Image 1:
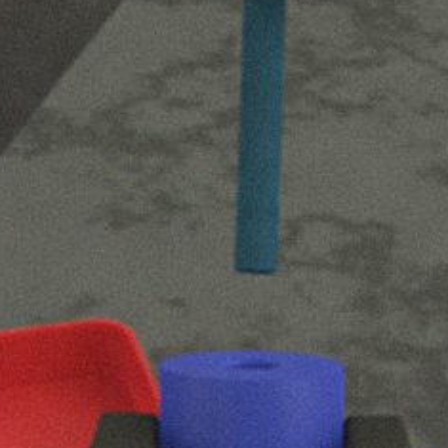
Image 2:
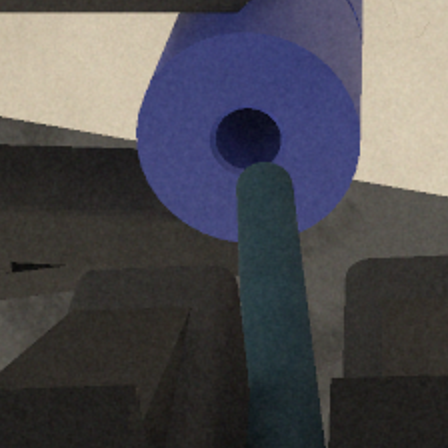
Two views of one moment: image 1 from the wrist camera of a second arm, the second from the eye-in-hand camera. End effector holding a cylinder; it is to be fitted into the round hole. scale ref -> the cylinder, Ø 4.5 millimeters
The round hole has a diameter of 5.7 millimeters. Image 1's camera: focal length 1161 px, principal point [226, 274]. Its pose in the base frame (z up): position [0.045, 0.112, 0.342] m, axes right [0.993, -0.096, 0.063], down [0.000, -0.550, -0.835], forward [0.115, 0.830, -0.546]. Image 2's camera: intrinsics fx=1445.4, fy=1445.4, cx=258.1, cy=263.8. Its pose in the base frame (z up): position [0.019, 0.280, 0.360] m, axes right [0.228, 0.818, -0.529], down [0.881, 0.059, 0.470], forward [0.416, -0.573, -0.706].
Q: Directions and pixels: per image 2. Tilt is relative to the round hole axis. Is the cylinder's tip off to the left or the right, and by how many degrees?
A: The left, 5.8°
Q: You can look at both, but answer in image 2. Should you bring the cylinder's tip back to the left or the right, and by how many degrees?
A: The right, 5.8°
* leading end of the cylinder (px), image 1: [255, 273]
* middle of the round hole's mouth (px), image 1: [251, 364]
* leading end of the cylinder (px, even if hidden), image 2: [264, 185]
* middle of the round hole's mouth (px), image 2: [247, 141]
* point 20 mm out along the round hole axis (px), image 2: [226, 240]
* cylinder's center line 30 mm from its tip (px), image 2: [280, 383]
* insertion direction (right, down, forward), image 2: [0.07, -0.44, 0.89]
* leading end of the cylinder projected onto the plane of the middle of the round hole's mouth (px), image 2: [271, 143]
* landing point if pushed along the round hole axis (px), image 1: [254, 361]
